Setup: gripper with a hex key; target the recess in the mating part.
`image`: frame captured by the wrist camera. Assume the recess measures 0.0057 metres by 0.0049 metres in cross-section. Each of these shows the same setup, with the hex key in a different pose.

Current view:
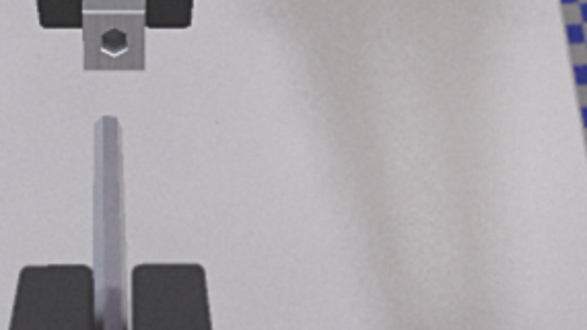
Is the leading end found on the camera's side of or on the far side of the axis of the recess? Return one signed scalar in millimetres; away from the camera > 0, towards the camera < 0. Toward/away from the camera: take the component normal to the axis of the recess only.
1
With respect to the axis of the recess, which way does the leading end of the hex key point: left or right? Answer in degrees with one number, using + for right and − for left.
-1
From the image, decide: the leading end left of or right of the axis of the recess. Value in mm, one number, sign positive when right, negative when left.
-1
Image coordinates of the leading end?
(107, 125)
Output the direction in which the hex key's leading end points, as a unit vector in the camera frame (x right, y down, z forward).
[-0.06, -0.46, 0.88]
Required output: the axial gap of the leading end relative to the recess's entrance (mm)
29 mm

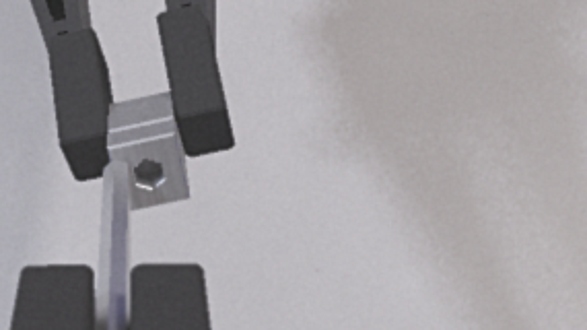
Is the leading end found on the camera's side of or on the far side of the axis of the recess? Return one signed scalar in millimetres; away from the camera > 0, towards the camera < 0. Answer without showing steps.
-1
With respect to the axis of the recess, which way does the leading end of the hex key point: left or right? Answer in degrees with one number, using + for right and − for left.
0
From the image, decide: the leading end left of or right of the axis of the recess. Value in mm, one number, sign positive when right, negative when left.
-5
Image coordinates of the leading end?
(117, 171)
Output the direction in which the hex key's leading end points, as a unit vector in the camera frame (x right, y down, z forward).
[-0.04, -0.30, 0.95]
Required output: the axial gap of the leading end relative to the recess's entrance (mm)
0 mm

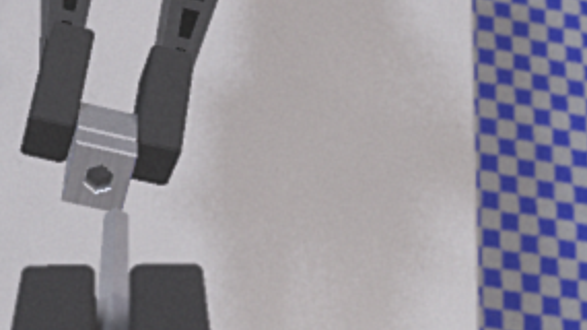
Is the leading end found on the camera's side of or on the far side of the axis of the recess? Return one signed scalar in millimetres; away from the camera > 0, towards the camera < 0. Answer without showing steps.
-1
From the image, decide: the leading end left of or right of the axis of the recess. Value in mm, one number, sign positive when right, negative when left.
3
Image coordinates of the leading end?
(116, 220)
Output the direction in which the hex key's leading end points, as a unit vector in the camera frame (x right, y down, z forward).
[-0.04, -0.13, 0.99]
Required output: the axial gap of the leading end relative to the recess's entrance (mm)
20 mm

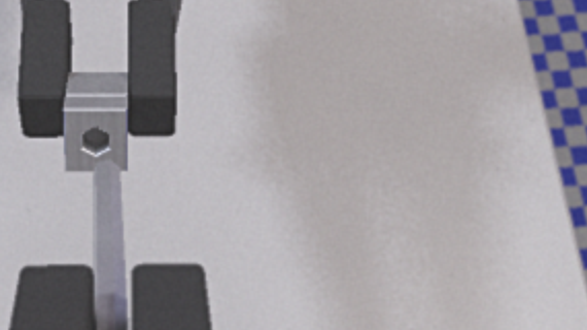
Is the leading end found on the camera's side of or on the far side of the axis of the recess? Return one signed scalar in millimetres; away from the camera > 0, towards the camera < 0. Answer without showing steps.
-2
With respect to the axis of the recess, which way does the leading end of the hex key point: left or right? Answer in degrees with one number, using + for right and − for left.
-2
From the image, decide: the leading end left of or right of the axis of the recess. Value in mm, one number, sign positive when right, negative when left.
2
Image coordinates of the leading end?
(106, 171)
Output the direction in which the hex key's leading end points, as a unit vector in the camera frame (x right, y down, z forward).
[-0.07, -0.31, 0.95]
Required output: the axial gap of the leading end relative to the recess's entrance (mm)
19 mm

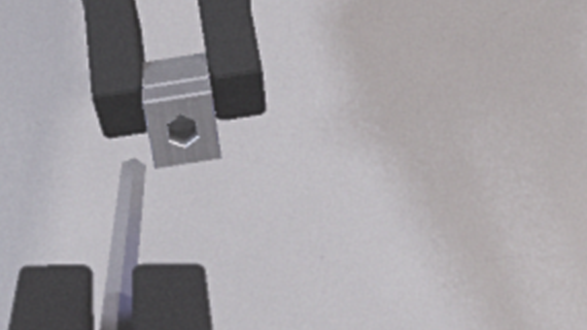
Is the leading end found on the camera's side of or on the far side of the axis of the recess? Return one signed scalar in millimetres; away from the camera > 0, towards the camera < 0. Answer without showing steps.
6
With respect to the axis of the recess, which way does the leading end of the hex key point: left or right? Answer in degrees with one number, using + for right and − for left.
2
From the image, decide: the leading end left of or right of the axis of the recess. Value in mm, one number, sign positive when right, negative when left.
-9
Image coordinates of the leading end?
(133, 169)
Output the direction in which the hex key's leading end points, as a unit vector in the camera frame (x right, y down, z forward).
[0.01, -0.31, 0.95]
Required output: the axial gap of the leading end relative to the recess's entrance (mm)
2 mm
